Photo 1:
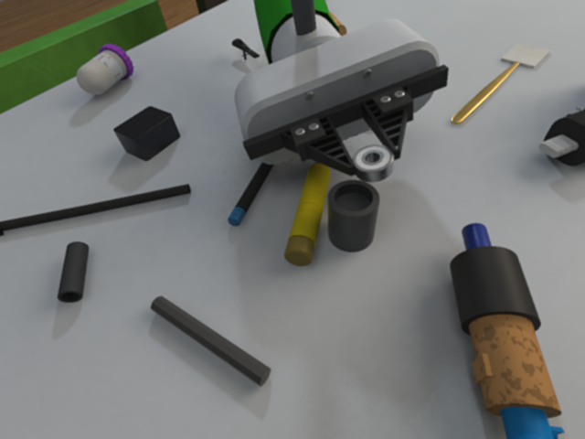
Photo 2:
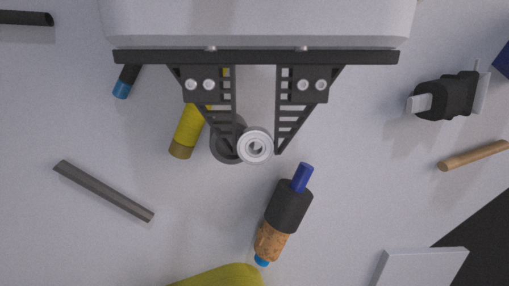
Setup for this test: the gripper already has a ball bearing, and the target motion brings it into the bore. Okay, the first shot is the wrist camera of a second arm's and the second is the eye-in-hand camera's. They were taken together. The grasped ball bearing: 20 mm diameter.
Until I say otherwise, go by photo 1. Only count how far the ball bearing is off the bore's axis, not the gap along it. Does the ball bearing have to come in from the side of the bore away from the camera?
Yes

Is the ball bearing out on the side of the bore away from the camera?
Yes

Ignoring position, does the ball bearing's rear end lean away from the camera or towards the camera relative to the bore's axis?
Towards

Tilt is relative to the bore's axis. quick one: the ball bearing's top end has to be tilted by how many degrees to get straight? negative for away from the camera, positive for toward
-4°

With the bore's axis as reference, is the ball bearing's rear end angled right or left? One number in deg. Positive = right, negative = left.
-10
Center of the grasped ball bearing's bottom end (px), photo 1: (373, 168)
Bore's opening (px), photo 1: (353, 196)
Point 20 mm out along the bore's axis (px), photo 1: (355, 168)
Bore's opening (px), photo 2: (232, 144)
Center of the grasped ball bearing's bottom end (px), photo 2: (255, 143)
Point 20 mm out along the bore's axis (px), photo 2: (235, 157)
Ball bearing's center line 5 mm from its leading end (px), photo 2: (255, 146)
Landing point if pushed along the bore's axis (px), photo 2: (251, 136)
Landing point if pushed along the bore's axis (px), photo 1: (371, 186)
